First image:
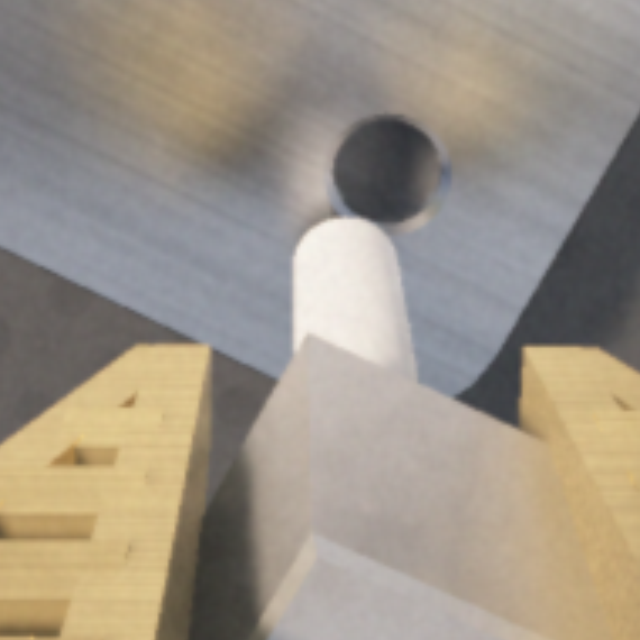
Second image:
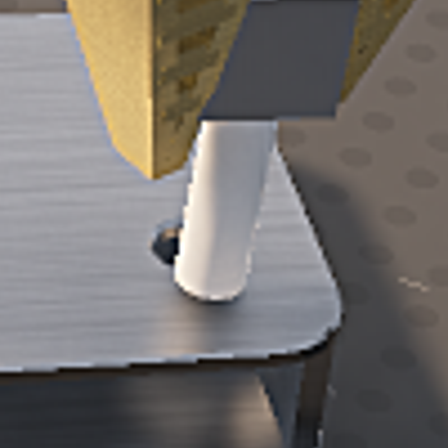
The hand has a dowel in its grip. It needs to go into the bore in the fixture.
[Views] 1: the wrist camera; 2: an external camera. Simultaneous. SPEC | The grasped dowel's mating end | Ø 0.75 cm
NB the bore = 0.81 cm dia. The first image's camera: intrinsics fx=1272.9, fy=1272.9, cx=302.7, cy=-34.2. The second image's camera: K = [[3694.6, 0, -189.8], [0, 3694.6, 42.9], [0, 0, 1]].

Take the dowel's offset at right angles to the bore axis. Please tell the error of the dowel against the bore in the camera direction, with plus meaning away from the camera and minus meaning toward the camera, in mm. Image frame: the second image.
-6.7 mm
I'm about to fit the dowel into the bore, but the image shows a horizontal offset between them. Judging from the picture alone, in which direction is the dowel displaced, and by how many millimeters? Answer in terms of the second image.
Right, 2.5 mm.
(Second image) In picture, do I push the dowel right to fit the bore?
No
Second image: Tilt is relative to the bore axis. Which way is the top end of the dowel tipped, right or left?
It's tipped right.
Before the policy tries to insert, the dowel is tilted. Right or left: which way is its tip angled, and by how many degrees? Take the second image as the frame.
Left, 2 degrees
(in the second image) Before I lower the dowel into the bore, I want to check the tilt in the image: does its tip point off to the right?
No
